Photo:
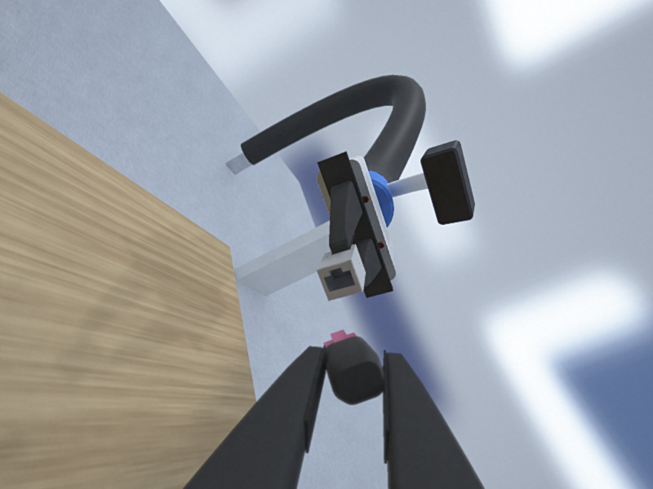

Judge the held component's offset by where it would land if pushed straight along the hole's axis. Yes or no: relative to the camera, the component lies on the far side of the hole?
Yes
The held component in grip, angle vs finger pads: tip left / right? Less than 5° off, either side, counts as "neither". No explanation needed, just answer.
left
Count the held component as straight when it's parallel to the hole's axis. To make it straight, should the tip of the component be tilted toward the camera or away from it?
The tip should be tilted 22.9° toward the camera.
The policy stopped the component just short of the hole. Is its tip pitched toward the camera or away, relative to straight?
Its tip is pitched away from the camera.
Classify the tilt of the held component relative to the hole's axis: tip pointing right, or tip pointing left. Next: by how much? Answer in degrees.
8.5° left
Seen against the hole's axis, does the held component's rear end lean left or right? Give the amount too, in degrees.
8.5° right
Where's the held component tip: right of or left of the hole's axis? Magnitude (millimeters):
6.9 mm right
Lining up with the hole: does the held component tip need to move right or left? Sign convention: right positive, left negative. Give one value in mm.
-6.9
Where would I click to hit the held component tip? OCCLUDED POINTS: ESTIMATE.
[341, 346]
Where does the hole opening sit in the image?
[339, 281]
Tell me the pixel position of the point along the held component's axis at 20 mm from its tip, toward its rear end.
[349, 362]
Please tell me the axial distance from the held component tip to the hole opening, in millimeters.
29.6
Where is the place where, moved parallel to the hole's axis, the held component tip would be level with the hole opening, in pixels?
[349, 308]
